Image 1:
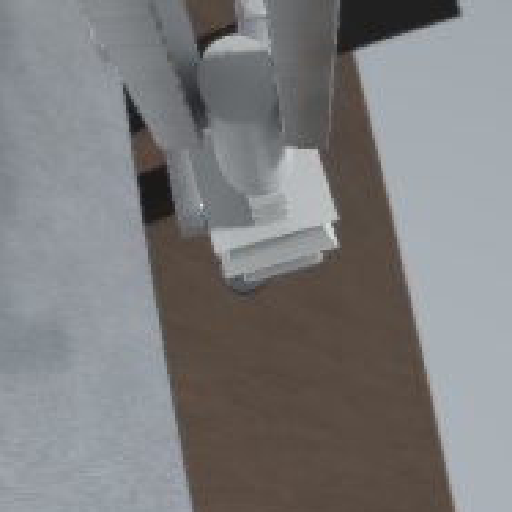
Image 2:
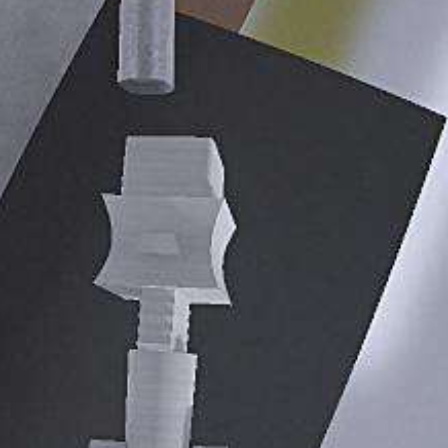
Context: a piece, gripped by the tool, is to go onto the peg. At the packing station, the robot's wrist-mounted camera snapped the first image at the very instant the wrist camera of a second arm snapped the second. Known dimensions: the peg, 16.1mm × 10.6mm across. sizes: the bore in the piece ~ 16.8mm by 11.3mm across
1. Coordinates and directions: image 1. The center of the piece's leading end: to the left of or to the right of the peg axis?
right
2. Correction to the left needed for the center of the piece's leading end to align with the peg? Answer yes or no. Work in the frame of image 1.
yes
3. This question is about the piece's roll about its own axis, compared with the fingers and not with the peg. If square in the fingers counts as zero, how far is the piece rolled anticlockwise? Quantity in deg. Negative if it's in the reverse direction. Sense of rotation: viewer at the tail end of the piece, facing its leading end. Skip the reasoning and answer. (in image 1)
+17
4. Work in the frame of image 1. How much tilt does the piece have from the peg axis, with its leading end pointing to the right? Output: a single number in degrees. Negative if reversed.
+5
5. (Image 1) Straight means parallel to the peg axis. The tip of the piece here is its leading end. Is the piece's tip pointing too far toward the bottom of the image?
Yes
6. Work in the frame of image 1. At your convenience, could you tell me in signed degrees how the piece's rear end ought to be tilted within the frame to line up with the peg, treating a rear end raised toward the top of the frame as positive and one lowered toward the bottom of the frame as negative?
-9°
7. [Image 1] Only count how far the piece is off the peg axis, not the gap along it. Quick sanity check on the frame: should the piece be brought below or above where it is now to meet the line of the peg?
Above
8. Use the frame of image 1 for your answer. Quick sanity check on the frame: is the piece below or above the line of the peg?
Below
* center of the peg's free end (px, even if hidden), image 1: [238, 213]
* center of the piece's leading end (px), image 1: [270, 225]
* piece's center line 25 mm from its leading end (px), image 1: [262, 187]
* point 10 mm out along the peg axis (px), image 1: [238, 205]
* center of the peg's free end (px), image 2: [146, 86]
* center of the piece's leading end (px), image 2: [178, 154]
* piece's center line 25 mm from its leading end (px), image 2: [169, 264]
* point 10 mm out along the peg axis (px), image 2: [145, 131]
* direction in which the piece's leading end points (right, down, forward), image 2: [0.06, -0.98, 0.17]
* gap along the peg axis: 14.1 mm
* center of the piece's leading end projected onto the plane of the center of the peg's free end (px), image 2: [178, 93]
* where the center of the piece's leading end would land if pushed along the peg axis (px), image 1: [269, 234]
